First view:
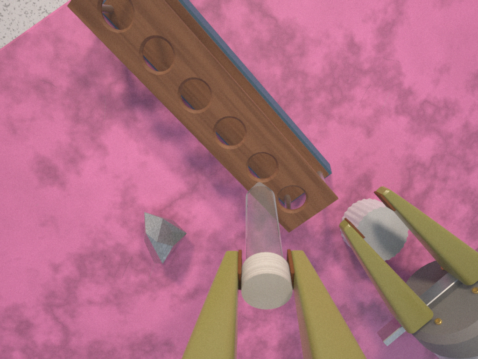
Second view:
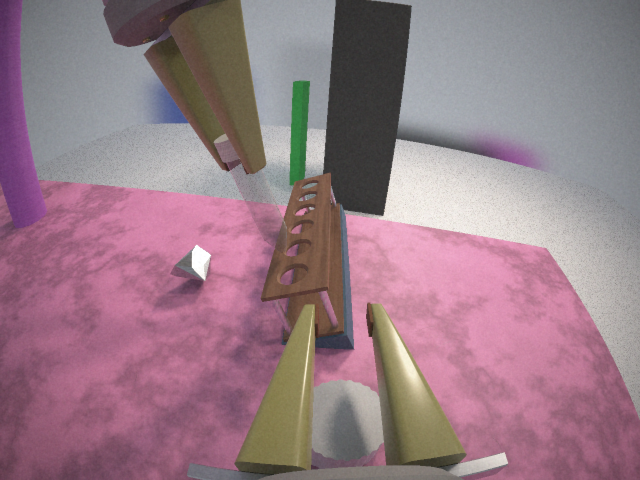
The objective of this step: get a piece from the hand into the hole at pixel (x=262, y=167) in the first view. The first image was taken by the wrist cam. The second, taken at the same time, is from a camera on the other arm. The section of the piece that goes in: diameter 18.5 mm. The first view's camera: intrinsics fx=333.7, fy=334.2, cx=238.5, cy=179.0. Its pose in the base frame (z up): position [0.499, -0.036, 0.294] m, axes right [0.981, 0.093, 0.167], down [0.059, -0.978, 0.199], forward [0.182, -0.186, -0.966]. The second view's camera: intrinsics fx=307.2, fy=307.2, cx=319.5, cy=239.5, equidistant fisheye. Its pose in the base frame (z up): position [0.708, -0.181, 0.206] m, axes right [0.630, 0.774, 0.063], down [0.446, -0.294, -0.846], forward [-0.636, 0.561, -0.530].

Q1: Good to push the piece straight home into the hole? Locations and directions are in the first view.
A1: No. Swing the piece's rear end 3.8° left and 4.4° toward the camera, pivoting on its tip. Shift the piece 0.0013 m right and 0.0112 m toward the camera. Then push it straight in.
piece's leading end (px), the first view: (259, 185)
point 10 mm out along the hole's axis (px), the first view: (261, 173)
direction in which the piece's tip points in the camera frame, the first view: [0.02, -0.49, 0.87]
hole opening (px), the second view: (297, 247)
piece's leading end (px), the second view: (283, 250)
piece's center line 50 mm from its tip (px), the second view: (256, 192)
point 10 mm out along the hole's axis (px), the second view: (292, 236)
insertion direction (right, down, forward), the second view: [0.27, 0.82, 0.50]
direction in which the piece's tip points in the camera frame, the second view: [0.28, 0.76, 0.58]
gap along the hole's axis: 0.0040 m
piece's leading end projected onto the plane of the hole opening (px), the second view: (284, 255)
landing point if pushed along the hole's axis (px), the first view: (259, 182)
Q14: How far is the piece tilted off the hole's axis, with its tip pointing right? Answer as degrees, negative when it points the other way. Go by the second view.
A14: +2.1
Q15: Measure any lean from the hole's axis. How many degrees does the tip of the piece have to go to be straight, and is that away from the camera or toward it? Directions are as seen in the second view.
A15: 5.4°, toward the camera
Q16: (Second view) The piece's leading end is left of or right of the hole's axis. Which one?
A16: left
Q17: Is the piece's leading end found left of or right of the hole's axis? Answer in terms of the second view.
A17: left
